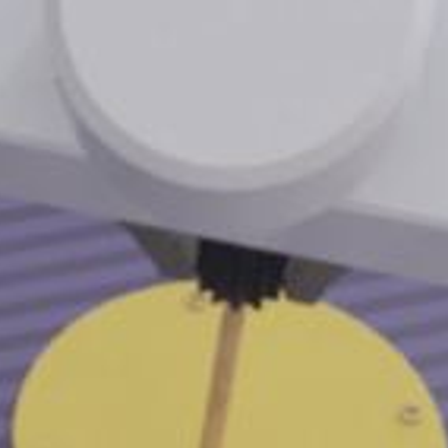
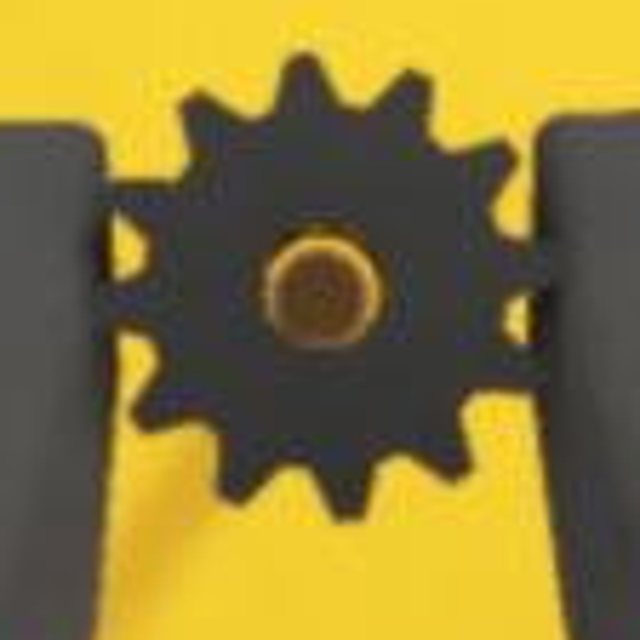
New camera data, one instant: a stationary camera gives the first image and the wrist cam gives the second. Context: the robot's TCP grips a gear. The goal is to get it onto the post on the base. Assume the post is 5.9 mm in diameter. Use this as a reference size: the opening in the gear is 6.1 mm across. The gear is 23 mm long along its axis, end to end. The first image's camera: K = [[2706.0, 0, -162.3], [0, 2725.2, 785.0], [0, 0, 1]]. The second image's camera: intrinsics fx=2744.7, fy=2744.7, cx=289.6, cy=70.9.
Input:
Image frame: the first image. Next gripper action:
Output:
It's lined up and straight, so push it straight on.
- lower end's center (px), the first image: [240, 278]
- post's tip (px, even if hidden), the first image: [237, 290]
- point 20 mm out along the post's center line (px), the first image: [248, 231]
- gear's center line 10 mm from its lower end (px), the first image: [245, 248]
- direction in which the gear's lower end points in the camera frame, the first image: [-0.01, 0.55, 0.84]
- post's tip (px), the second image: [321, 297]
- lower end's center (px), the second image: [321, 293]
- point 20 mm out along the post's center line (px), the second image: [322, 291]
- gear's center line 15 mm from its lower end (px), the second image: [323, 288]
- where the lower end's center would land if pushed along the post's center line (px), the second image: [321, 294]
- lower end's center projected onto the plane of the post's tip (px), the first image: [238, 290]
